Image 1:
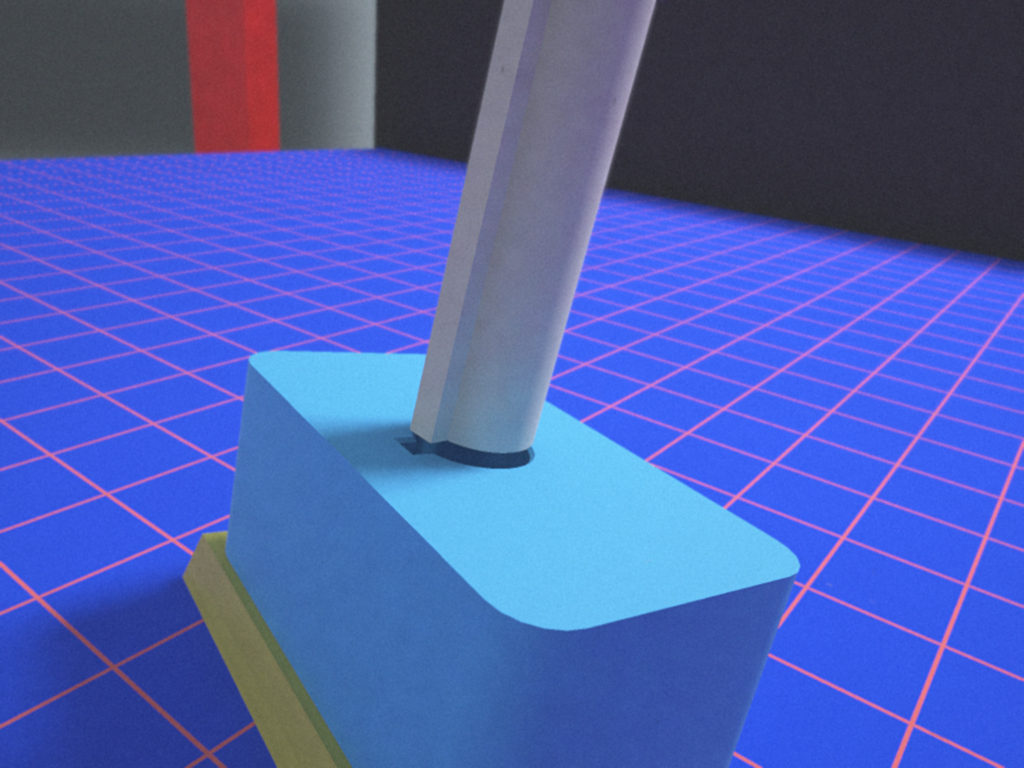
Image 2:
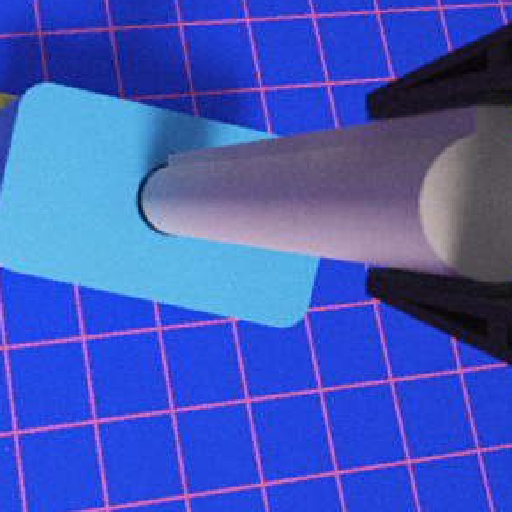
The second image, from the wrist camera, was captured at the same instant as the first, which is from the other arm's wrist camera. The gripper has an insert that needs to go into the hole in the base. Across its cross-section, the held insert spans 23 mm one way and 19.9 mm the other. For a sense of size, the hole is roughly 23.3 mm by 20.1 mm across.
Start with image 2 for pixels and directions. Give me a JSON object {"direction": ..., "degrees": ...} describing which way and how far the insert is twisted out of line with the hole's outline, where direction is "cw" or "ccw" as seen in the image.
{"direction": "ccw", "degrees": 12}

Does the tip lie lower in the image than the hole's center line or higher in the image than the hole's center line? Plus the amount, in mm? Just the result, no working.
0.0 mm

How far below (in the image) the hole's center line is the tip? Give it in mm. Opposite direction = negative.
0.0

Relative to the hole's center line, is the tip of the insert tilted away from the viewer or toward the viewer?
away

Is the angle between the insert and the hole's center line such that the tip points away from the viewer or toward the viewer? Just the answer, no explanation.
away

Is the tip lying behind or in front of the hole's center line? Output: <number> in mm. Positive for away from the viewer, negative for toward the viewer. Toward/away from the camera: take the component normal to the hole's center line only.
0.0

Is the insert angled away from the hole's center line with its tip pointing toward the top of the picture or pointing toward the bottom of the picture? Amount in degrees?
1° down

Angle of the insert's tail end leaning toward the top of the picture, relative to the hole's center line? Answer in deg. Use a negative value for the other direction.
1
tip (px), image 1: (477, 425)
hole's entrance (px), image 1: (474, 442)
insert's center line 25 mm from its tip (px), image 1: (512, 285)
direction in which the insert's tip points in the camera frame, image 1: [-0.24, 0.92, 0.32]
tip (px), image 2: (176, 199)
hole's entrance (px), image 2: (170, 199)
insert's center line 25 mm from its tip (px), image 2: (226, 200)
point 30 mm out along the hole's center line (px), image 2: (236, 202)
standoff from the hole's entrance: 3.0 mm
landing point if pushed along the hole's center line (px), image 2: (170, 199)
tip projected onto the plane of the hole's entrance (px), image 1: (474, 442)

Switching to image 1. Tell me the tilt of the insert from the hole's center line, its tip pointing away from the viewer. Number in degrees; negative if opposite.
3
